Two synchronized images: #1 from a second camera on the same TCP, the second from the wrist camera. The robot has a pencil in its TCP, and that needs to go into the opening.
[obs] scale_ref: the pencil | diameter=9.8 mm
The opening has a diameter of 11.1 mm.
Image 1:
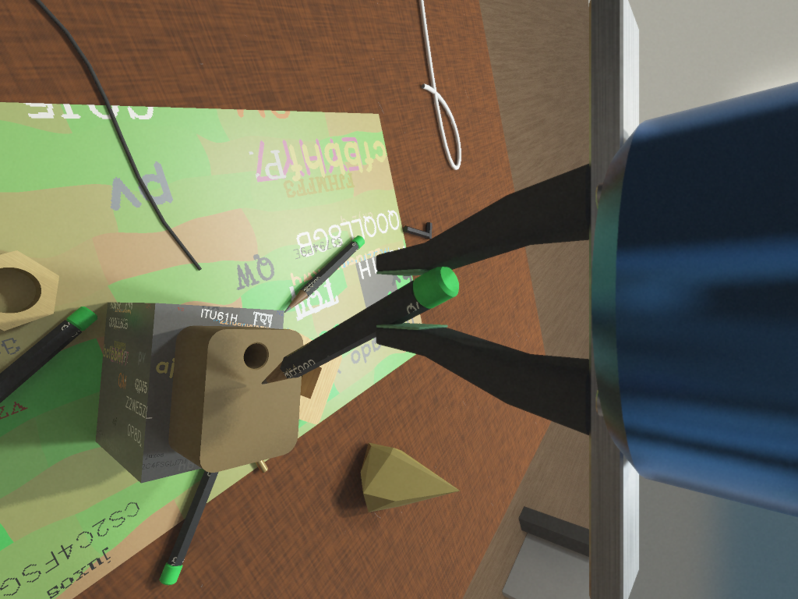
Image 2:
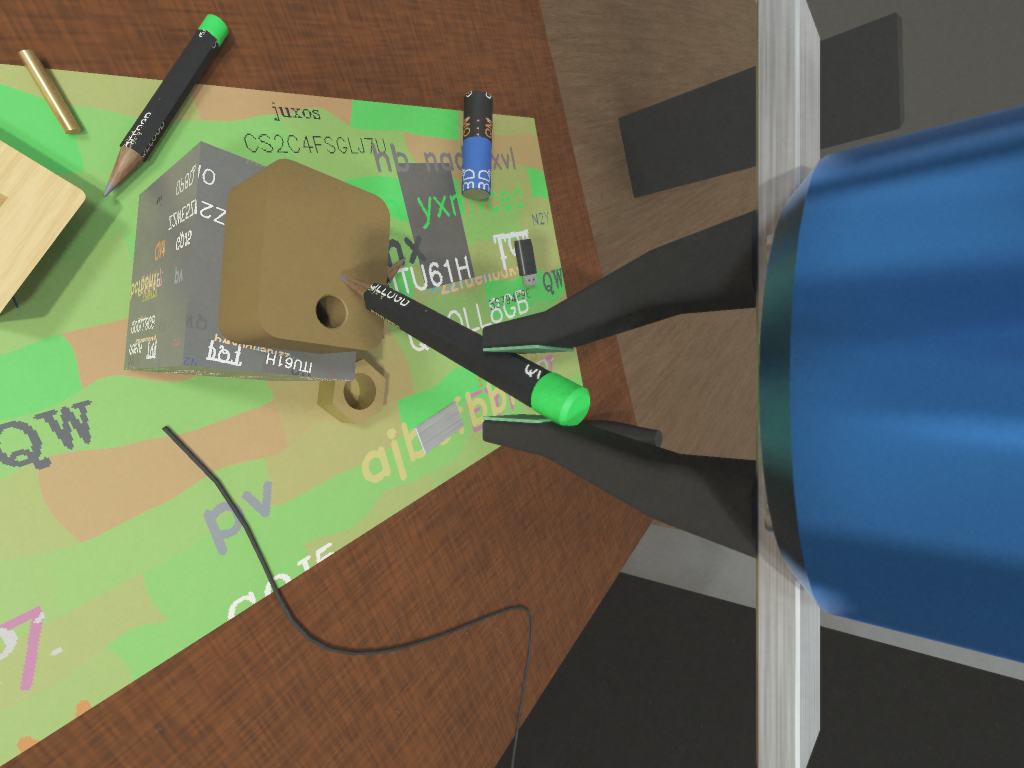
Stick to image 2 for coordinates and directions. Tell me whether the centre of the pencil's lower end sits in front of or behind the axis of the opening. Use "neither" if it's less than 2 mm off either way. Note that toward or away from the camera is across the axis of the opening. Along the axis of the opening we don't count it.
Behind
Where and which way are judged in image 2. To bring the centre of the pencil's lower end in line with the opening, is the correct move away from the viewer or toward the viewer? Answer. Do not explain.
Toward
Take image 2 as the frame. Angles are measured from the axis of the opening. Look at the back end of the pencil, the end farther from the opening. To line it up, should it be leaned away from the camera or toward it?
Away
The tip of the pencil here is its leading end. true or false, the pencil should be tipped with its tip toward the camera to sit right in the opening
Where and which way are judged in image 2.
true
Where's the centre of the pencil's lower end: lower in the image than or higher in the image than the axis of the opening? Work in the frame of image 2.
Higher
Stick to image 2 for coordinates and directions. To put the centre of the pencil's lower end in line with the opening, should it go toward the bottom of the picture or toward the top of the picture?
Down
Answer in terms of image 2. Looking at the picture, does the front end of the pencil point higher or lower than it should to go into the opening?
higher
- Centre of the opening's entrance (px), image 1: [256, 356]
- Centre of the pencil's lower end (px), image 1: [262, 383]
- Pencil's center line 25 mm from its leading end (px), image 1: [294, 365]
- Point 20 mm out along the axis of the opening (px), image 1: [282, 360]
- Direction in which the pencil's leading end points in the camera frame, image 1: [-0.70, 0.40, 0.59]
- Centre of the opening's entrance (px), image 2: [332, 311]
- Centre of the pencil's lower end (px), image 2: [341, 277]
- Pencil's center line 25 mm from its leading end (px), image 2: [380, 299]
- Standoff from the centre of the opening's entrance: 5.4 mm
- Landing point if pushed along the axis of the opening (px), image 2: [332, 279]
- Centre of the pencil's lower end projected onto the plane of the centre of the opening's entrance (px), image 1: [256, 381]
